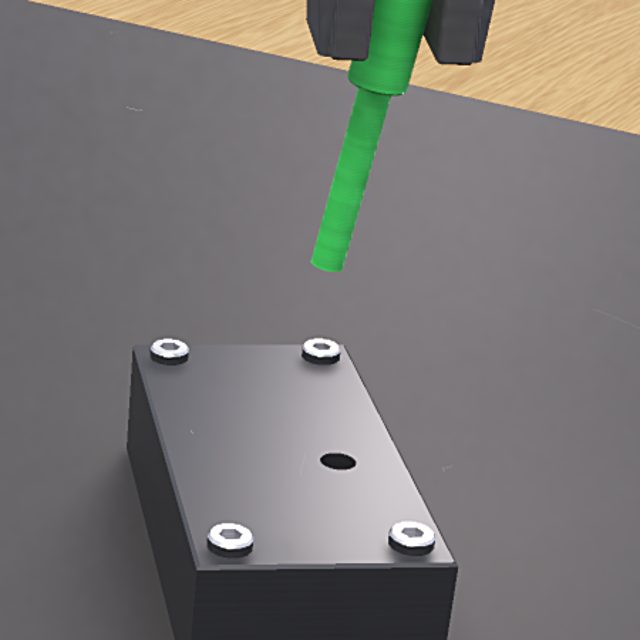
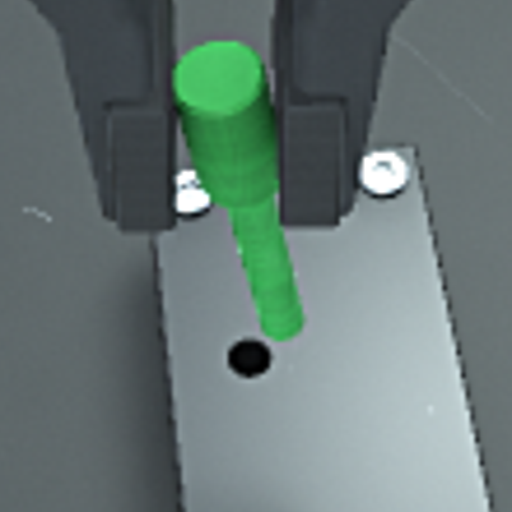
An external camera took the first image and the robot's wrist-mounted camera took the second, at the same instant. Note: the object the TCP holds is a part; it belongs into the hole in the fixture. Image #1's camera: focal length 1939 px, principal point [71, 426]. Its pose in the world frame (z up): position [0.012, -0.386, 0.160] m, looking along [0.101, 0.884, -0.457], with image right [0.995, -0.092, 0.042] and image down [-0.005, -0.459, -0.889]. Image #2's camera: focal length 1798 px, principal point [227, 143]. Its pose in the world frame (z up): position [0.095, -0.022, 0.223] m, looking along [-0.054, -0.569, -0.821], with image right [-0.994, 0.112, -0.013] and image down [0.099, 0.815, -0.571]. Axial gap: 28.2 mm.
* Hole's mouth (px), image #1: [338, 461]
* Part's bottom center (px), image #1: [326, 264]
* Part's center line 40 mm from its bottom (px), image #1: [397, 11]
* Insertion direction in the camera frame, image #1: [-0.04, 0.89, 0.46]
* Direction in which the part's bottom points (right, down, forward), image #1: [-0.19, 0.86, 0.47]
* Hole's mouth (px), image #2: [249, 357]
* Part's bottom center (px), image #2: [282, 321]
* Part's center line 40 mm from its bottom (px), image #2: [224, 105]
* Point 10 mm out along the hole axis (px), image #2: [249, 319]
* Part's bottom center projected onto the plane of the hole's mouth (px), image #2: [279, 432]
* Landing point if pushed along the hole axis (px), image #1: [308, 429]
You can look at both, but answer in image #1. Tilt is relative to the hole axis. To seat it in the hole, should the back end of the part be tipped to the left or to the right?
left
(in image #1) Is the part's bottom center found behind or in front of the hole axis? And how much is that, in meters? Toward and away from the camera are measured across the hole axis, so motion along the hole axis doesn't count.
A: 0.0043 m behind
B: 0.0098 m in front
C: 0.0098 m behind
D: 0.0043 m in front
C
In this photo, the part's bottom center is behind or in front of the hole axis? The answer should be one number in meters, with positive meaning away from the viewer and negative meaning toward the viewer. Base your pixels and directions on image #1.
0.0098
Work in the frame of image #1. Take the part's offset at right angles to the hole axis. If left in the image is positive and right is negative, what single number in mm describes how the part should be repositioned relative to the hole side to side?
-5.1 mm
